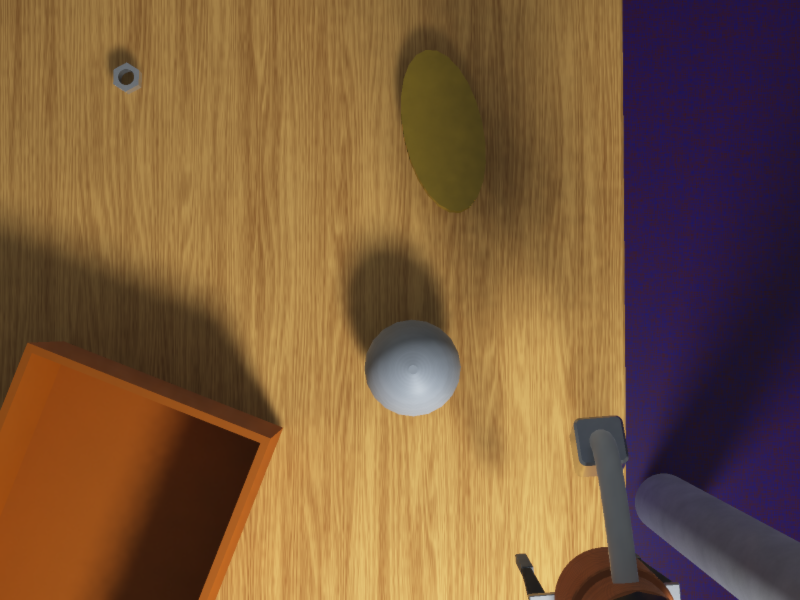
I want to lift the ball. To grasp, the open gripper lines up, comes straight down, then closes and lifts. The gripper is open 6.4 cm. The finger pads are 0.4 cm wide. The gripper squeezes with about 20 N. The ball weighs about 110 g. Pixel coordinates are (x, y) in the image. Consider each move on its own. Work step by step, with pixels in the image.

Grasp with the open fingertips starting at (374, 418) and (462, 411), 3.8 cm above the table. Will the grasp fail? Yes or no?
Way in: clear.
The fingers overlap it by 1.0 cm from their tips.
They only catch its edge, so the first finger pushes it aside.
Answer: Yes

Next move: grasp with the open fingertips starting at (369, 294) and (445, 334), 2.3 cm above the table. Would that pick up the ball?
Way in: a finger hits the ball at (446, 339).
Answer: No.
